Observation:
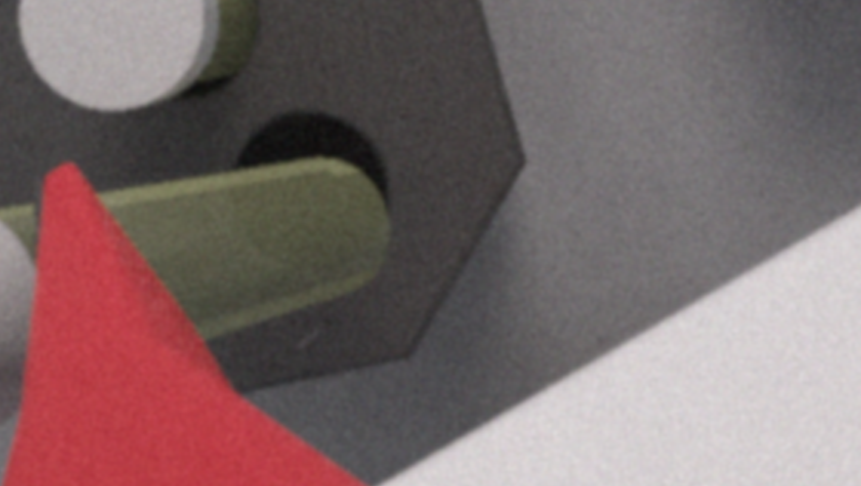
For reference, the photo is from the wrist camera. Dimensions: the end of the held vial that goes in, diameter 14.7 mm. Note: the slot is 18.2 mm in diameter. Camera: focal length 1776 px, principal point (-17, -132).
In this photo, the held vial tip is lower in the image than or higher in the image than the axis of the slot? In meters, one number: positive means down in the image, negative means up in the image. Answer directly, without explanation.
0.0027
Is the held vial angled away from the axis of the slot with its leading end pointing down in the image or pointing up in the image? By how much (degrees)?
0 degrees
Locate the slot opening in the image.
(308, 191)
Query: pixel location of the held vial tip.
(328, 225)
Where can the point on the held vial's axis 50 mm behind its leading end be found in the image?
(105, 279)
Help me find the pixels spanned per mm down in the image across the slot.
8.6
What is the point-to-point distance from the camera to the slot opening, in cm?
21.5 cm
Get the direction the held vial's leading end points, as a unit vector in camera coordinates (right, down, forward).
[0.55, 0.07, 0.83]
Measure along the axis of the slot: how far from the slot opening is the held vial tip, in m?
Unclear when looking along the axis: about 0.0050 to 0.0280 m. A look from the side would settle it.
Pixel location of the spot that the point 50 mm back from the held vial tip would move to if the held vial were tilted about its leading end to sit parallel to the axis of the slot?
(293, 286)
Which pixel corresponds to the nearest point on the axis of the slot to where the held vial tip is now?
(301, 200)
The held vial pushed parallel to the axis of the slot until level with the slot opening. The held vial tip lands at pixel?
(334, 215)
